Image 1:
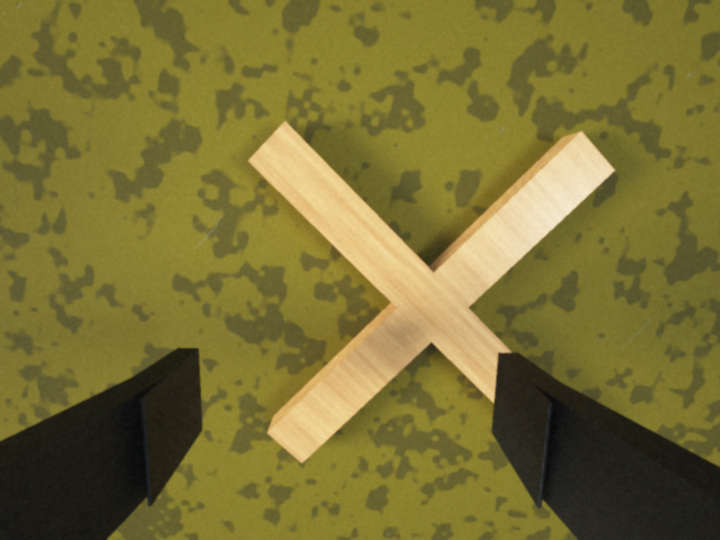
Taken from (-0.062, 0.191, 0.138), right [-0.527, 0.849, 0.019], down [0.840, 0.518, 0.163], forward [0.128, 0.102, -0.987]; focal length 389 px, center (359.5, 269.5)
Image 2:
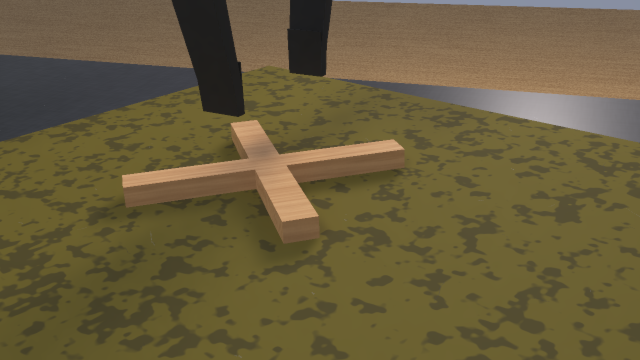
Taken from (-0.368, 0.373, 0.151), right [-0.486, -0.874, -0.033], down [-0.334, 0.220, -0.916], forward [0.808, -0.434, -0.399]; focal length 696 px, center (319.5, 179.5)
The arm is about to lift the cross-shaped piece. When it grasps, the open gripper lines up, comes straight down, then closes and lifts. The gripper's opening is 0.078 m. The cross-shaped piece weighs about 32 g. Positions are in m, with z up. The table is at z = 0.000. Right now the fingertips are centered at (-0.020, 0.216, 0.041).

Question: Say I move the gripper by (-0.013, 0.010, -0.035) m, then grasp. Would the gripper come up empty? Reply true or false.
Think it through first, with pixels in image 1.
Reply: Open fingertips: (283, 326) and (503, 330)
Their height above the table: 0.006 m
Way in: a finger hits the cross-shaped piece at (508, 348).
Answer: true
